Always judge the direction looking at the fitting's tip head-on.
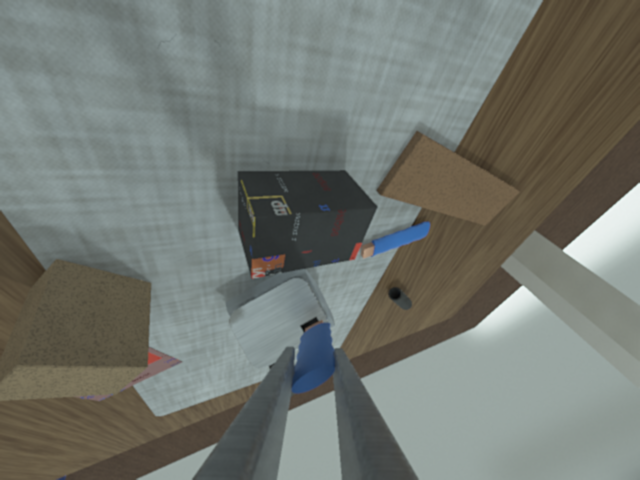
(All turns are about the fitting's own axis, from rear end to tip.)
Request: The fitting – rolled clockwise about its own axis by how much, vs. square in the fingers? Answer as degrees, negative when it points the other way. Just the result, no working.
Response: 30

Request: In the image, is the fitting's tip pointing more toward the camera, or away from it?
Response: Away
